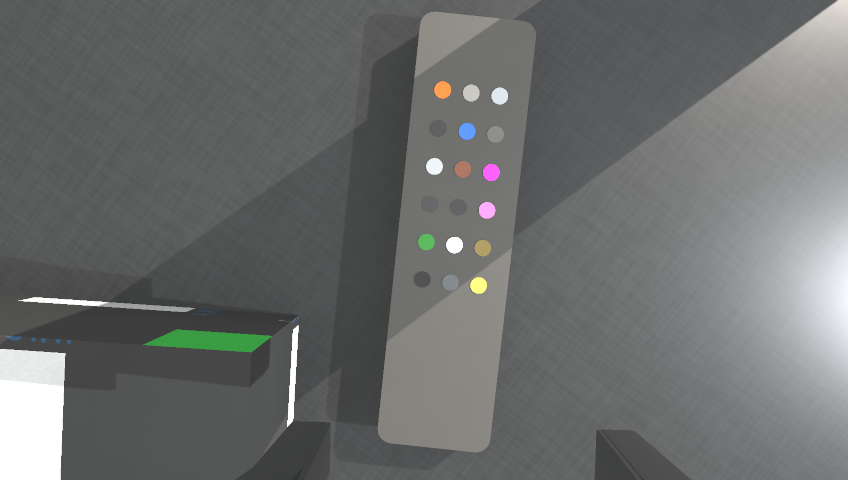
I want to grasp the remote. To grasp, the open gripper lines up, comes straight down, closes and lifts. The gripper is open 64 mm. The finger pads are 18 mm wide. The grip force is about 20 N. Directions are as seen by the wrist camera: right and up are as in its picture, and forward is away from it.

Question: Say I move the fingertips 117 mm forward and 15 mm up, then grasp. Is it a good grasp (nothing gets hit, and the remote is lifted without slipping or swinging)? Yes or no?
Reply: Yes
